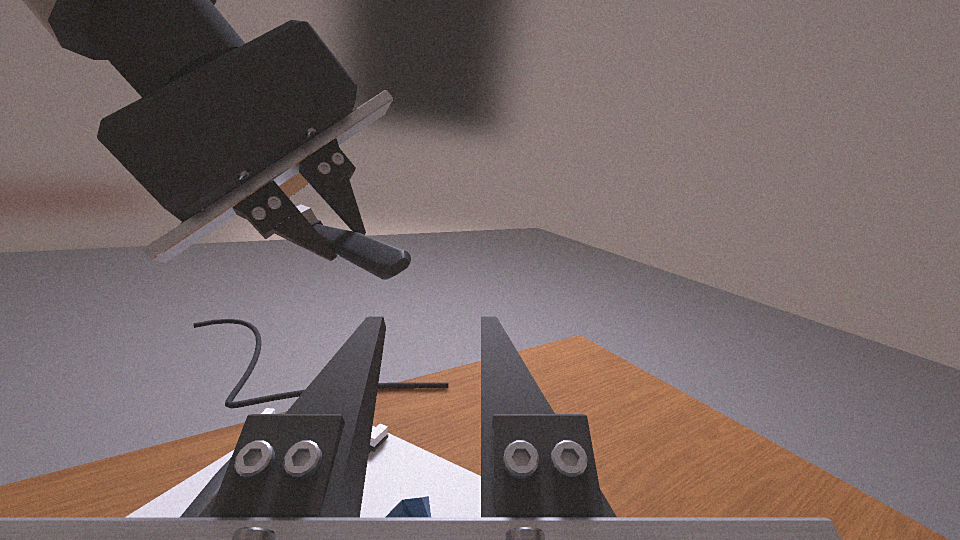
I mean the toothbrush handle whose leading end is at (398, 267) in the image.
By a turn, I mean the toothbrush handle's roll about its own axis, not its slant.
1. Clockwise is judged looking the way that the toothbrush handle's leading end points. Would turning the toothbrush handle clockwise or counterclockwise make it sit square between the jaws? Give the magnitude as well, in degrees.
8° clockwise
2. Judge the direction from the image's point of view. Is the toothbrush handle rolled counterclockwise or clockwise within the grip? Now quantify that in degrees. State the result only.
8° clockwise
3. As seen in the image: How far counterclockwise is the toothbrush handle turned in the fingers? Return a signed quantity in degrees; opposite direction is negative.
-8
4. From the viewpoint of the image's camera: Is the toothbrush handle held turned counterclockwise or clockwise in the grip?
Clockwise
